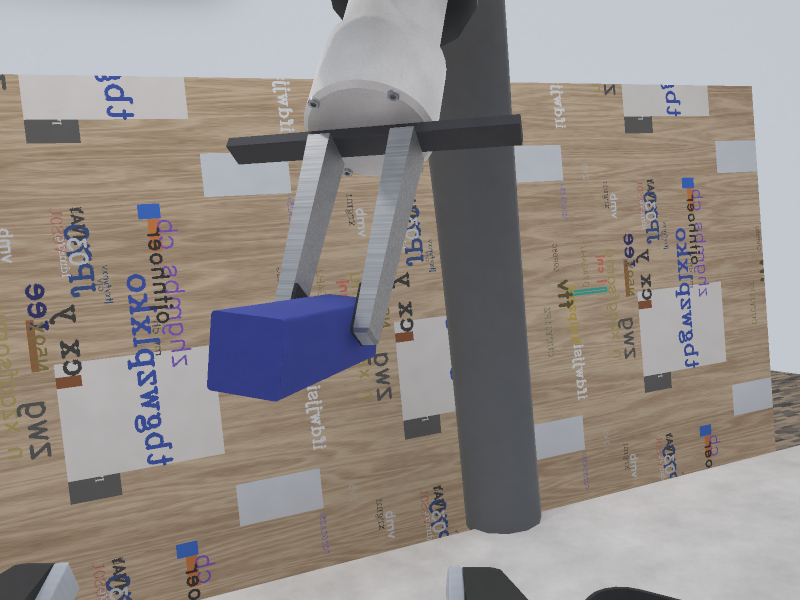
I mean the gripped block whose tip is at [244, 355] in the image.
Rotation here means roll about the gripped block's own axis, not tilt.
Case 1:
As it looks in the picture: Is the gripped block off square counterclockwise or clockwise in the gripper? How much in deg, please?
6° clockwise
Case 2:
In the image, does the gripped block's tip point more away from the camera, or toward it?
Toward
